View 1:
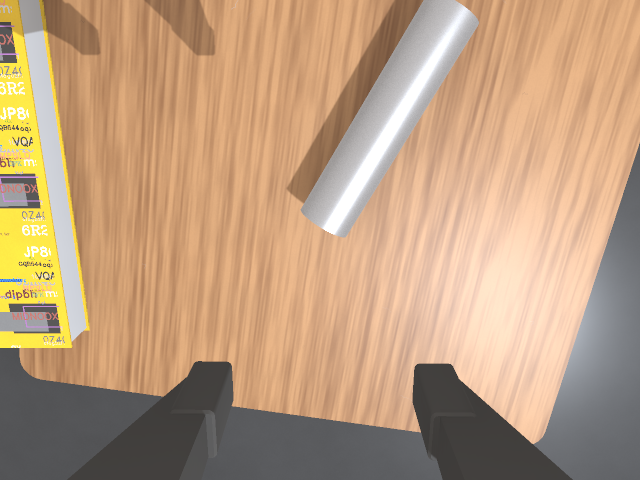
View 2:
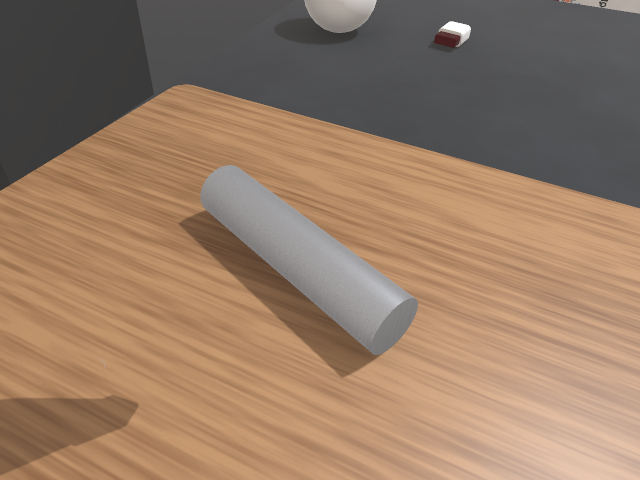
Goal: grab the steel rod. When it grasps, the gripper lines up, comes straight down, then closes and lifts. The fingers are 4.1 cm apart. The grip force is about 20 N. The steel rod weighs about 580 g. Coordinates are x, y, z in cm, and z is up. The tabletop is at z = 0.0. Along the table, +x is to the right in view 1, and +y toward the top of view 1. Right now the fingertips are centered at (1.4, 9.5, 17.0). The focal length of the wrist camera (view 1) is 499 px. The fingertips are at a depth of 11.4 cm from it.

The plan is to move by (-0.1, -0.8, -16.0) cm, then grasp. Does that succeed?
No

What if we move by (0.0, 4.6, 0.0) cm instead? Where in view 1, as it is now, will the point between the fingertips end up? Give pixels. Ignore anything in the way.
(323, 180)

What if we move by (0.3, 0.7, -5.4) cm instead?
(333, 274)

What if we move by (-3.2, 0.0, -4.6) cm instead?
(222, 303)

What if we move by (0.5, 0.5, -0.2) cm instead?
(346, 356)
